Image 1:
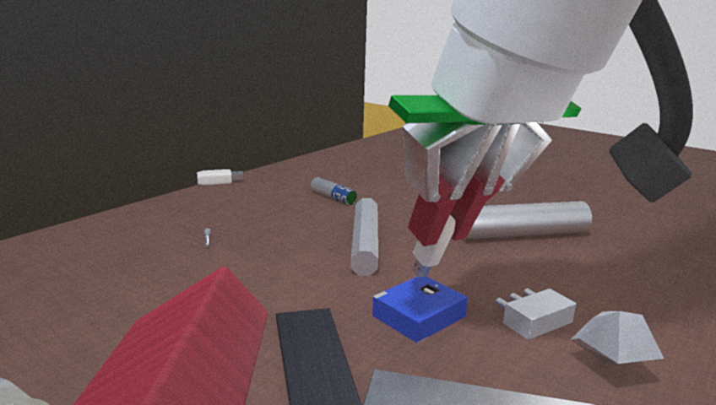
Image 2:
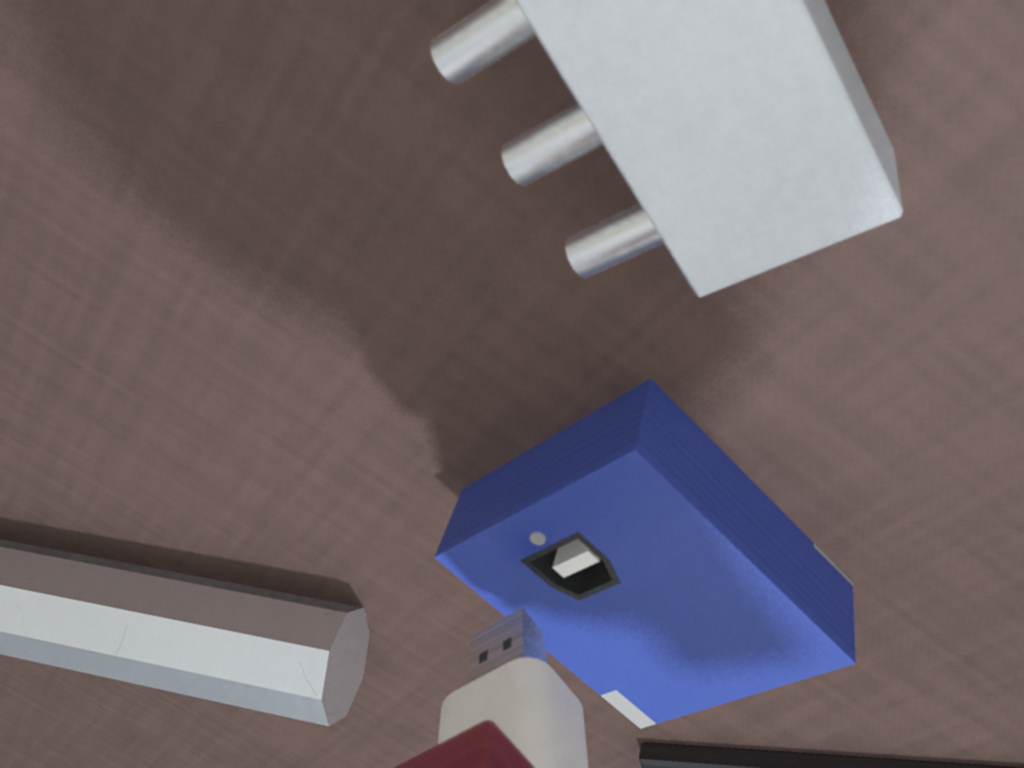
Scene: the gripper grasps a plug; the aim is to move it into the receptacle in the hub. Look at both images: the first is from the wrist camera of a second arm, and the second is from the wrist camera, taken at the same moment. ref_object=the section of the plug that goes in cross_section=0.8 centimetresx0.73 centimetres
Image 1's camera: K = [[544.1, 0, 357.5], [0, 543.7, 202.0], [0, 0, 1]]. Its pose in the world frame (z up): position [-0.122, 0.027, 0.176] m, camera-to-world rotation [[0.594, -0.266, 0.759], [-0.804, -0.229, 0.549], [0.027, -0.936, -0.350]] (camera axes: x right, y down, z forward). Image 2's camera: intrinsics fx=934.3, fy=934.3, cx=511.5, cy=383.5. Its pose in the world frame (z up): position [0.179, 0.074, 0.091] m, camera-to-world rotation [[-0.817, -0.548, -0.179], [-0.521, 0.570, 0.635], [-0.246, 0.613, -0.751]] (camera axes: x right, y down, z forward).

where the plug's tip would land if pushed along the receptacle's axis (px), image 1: [418, 283]
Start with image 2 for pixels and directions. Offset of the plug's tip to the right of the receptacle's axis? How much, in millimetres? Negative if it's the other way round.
-5
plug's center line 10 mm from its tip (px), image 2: [512, 695]
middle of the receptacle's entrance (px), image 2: [574, 569]
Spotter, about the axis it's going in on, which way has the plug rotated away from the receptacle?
Clockwise
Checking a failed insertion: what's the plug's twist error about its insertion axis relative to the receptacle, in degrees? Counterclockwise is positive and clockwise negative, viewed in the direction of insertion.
-10°
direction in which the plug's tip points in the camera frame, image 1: [-0.26, 0.78, 0.56]
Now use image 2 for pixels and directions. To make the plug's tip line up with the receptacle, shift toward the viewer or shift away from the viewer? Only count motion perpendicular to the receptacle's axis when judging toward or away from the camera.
toward
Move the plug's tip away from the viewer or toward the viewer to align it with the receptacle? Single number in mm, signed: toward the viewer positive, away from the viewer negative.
7
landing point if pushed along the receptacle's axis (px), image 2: [526, 591]
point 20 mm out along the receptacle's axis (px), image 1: [431, 259]
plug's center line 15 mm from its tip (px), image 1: [427, 254]
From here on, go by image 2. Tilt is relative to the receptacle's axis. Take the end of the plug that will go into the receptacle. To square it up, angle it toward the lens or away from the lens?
Toward the lens
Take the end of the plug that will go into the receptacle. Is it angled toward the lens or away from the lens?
Away from the lens
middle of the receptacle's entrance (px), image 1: [429, 289]
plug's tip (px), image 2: [512, 639]
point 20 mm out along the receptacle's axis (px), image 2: [539, 704]
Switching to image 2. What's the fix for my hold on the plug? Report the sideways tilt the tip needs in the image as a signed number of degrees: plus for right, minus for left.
11°
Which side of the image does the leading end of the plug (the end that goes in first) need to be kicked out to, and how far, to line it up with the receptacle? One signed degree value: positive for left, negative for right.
-11°
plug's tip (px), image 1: [418, 272]
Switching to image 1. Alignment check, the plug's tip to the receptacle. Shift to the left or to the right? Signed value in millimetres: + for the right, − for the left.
7
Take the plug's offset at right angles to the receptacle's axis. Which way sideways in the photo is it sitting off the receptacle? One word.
left
